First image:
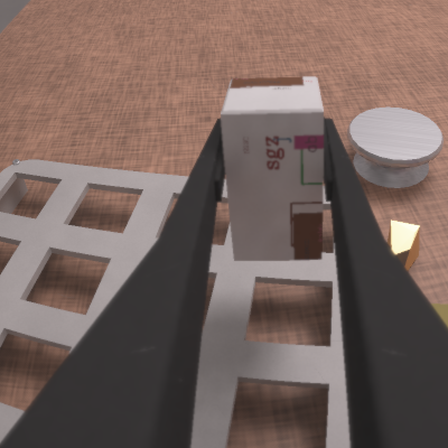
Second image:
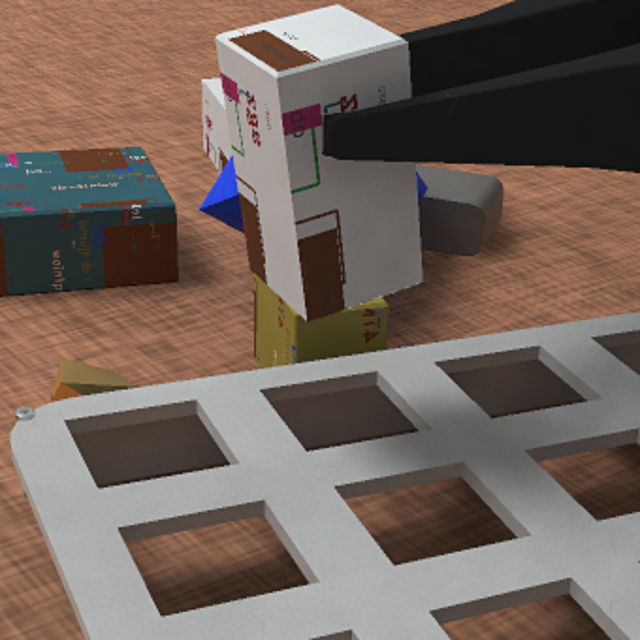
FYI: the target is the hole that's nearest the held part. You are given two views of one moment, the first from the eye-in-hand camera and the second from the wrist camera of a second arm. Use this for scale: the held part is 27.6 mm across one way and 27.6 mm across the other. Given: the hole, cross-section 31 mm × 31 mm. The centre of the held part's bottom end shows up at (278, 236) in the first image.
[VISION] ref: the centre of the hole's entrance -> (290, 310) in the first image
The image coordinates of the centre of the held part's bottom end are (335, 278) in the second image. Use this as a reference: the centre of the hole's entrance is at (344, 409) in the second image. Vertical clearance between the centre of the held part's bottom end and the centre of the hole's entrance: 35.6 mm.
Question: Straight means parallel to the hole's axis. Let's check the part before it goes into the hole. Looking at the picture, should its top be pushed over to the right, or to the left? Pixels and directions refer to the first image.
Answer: Right
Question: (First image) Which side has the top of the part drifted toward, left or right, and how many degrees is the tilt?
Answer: Left, 2°
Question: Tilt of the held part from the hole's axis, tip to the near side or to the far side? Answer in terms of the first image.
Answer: Near side
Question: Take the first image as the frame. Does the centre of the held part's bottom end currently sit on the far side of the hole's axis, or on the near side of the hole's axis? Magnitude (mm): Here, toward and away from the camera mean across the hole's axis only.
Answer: Far side, 5.9 mm
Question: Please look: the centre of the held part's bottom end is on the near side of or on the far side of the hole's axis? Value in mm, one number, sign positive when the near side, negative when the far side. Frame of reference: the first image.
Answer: -5.9
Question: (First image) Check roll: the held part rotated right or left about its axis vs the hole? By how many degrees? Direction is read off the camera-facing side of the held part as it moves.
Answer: Right, 5°
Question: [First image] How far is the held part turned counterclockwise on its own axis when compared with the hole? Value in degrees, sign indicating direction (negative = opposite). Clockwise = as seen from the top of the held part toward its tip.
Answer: 5
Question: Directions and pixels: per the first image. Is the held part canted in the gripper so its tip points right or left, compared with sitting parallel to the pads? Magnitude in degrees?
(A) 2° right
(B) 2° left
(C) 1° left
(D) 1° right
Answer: A
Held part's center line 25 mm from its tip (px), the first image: (275, 173)
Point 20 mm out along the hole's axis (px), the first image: (291, 278)
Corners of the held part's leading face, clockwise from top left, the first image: (242, 214), (315, 213), (319, 259), (236, 261)
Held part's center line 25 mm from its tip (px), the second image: (323, 169)
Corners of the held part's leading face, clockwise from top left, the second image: (254, 272), (359, 238), (418, 284), (309, 322)
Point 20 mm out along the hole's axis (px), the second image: (347, 331)
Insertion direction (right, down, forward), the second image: [-0.06, 0.84, 0.54]
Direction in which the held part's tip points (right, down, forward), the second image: [0.07, 0.78, 0.62]
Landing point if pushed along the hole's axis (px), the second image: (330, 422)
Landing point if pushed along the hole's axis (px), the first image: (278, 298)
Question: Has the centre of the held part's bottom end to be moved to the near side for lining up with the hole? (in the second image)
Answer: No
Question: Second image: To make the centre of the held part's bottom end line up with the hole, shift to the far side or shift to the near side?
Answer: Far side
